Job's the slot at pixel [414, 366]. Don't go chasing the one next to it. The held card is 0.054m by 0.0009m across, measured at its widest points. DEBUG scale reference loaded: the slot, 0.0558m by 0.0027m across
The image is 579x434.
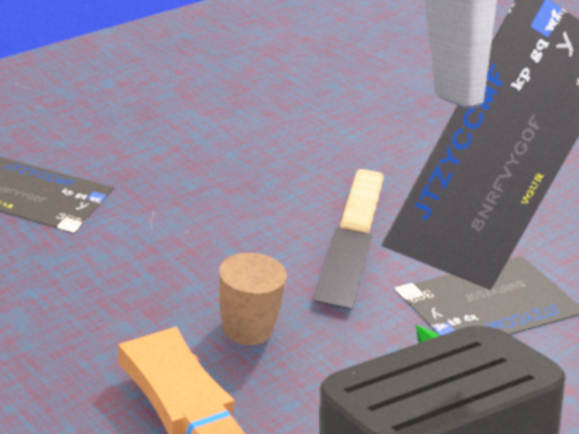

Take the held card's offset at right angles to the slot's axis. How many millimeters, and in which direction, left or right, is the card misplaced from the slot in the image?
5.9 mm, right

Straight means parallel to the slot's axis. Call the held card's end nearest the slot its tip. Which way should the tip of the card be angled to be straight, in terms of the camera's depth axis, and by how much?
Away from the camera, 21°

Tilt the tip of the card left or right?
Right

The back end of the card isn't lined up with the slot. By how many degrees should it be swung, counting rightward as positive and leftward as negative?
-25°

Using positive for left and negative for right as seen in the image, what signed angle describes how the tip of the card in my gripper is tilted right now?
25°

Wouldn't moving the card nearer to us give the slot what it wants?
No

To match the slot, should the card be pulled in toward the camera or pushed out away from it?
Pushed out
